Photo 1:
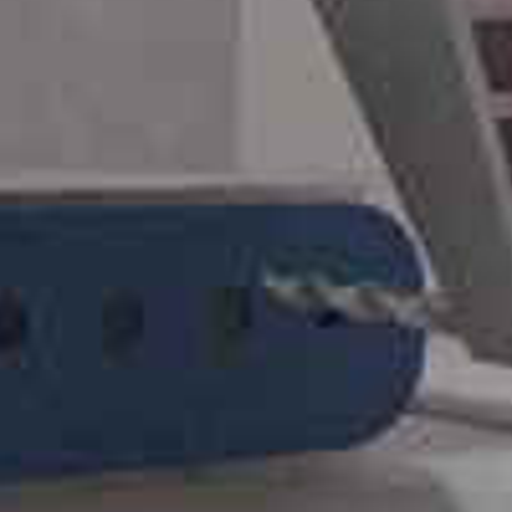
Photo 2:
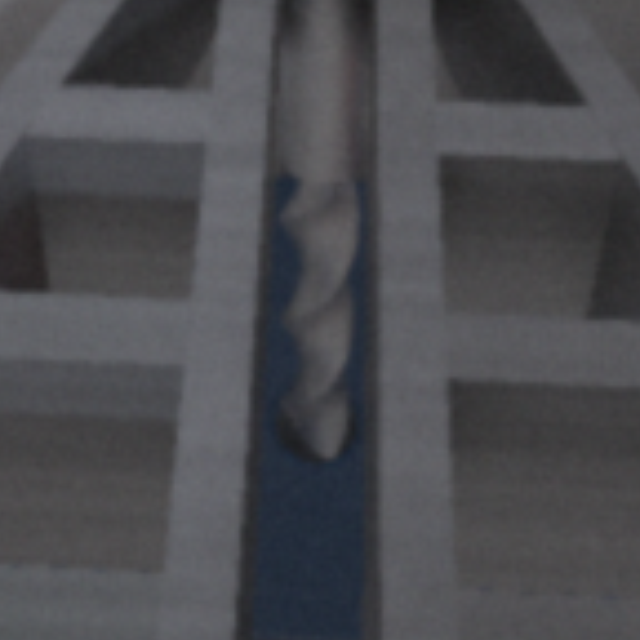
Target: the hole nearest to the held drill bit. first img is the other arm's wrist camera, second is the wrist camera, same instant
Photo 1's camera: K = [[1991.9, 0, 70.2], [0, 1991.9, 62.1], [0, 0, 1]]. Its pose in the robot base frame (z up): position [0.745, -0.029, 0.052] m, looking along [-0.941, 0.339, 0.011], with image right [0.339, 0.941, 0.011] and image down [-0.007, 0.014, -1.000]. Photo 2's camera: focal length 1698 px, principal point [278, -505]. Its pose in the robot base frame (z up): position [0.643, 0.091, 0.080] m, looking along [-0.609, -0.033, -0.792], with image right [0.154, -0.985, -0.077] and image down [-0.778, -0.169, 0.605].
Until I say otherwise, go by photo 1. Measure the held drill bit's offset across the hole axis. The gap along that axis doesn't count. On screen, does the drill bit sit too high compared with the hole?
Yes

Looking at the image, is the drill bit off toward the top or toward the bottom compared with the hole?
It's off toward the top of the image.

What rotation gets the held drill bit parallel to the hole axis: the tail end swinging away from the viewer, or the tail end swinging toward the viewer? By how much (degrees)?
1 degree away

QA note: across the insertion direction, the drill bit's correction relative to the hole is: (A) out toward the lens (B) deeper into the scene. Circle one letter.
B

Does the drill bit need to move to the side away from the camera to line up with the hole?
Yes
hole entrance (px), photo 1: [232, 312]
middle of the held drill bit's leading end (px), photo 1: [270, 283]
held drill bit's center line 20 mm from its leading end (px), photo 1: [372, 300]
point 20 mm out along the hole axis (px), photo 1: [331, 331]
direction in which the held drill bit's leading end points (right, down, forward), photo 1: [-0.48, 0.00, 0.88]
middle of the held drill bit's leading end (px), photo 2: [313, 427]
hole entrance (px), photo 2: [316, 416]
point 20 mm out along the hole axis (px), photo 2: [316, 268]
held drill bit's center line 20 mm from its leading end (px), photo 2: [318, 268]
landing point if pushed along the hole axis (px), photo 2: [313, 482]
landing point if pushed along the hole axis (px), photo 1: [232, 277]
